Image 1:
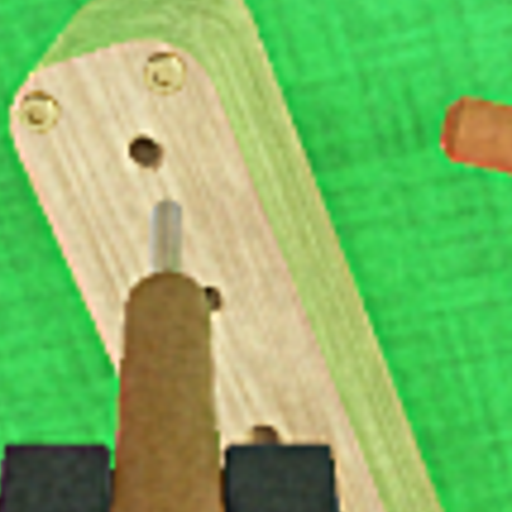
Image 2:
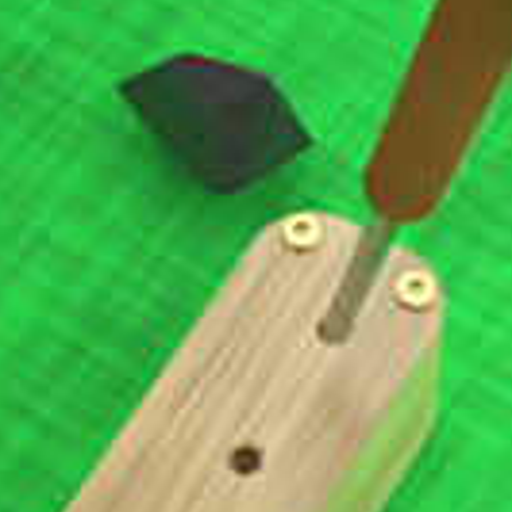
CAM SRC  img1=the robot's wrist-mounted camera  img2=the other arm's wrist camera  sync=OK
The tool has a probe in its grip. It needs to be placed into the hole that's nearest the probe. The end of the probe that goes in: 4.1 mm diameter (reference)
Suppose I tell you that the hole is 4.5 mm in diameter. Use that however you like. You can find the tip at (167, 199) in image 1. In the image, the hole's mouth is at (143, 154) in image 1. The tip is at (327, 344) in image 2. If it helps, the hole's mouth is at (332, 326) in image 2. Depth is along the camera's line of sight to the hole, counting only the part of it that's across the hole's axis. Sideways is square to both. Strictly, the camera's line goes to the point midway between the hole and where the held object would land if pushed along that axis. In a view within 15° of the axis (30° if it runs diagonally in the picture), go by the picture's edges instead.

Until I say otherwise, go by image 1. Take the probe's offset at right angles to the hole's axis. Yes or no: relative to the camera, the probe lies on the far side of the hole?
Yes
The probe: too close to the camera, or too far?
Too far
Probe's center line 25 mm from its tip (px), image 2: (371, 252)
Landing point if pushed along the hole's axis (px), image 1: (174, 184)
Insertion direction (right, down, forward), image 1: [0.20, -0.43, 0.88]
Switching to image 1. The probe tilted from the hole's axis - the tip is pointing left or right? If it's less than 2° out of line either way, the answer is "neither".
Left
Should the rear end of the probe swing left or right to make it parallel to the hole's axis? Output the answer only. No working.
Left
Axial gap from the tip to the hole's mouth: 5.0 mm
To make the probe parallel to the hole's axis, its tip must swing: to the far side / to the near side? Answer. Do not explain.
Near side
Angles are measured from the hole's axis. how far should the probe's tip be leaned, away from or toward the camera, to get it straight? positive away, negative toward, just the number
-12°
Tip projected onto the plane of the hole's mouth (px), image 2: (328, 363)
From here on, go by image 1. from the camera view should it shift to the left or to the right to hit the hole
to the left
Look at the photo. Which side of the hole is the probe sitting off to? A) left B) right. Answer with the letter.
B
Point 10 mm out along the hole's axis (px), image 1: (127, 185)
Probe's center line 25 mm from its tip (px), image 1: (167, 264)
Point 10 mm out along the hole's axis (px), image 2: (332, 286)
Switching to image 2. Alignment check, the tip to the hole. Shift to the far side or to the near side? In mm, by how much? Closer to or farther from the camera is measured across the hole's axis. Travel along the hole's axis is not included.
5.9 mm to the far side
